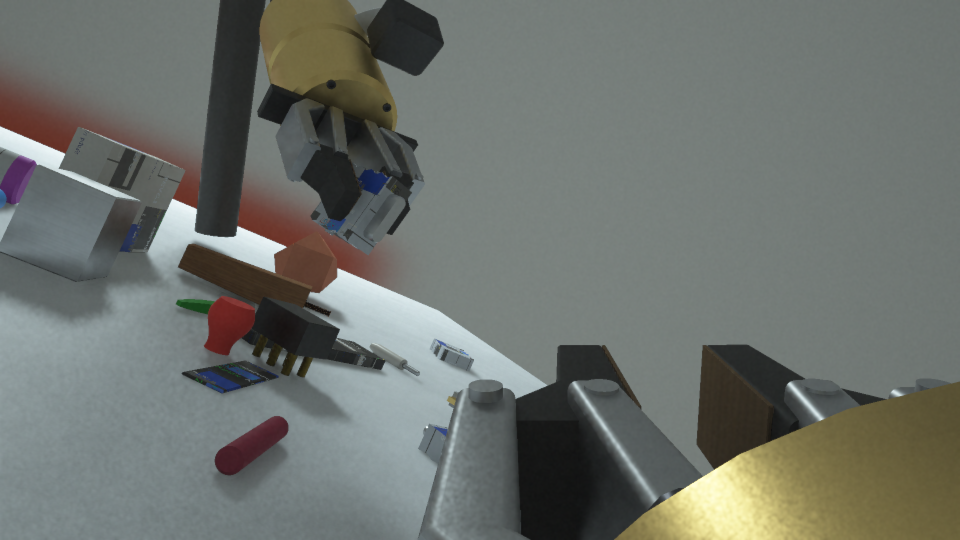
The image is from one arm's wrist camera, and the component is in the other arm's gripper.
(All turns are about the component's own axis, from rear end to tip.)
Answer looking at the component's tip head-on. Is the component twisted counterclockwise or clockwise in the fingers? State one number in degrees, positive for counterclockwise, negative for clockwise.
-19
